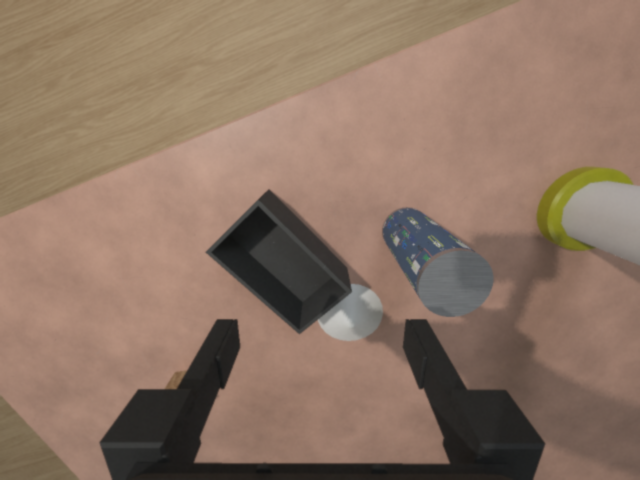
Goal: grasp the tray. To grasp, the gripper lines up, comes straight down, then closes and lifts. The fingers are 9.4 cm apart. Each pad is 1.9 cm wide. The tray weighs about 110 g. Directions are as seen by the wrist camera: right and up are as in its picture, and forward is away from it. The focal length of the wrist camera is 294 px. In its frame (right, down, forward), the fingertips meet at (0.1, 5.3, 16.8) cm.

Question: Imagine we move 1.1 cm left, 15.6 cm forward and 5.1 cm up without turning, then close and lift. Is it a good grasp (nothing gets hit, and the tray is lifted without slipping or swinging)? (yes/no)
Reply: yes
